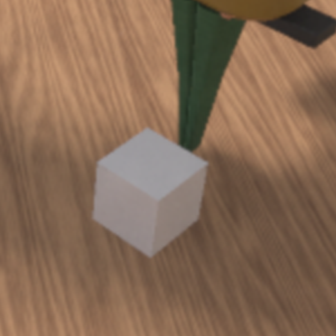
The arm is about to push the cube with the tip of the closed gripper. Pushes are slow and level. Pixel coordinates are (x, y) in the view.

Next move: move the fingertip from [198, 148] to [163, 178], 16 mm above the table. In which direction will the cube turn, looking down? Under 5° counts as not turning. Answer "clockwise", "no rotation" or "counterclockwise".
no rotation
